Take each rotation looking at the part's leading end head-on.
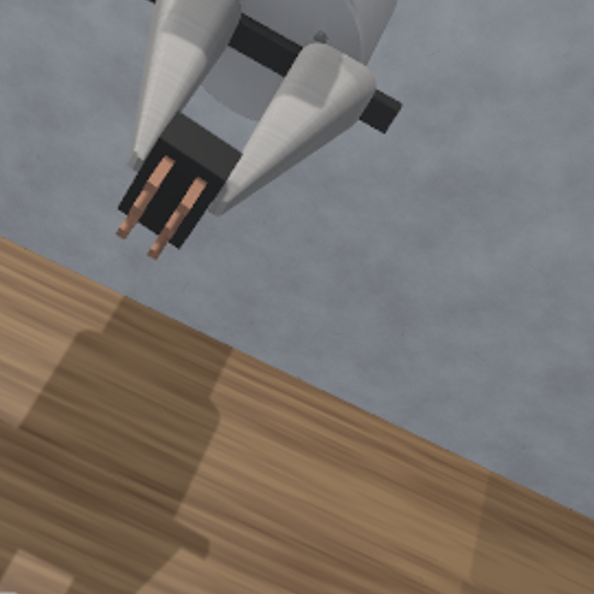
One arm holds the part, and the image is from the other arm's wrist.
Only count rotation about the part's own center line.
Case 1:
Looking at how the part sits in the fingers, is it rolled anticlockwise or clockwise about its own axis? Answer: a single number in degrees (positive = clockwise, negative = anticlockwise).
5

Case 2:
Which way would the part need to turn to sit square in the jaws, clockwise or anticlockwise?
Anticlockwise

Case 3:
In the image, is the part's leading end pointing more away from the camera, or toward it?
Toward
